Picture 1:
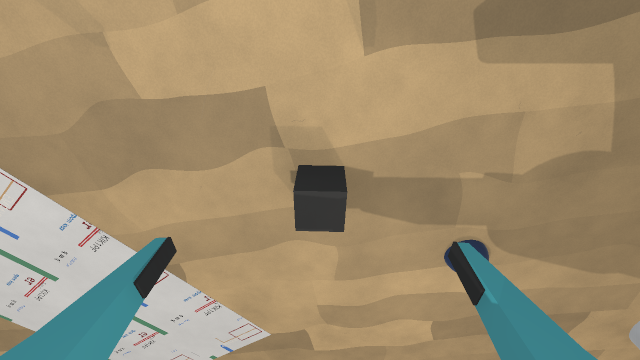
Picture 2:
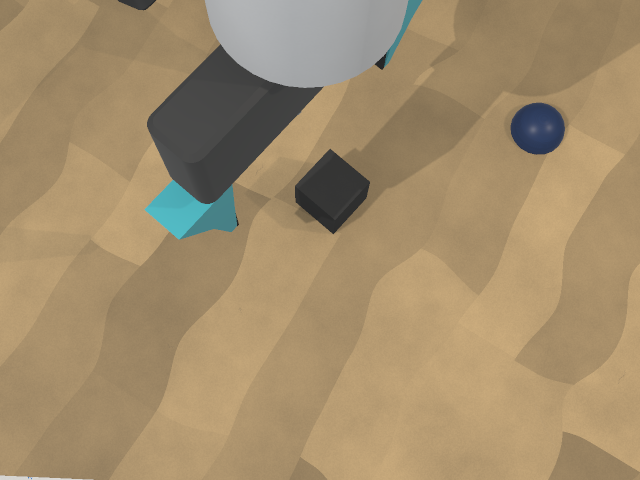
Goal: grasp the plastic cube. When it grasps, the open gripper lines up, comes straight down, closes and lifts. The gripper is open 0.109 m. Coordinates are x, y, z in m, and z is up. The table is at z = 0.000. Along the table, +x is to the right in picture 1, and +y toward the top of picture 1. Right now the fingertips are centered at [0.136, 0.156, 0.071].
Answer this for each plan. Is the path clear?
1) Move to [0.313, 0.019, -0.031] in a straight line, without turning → No.
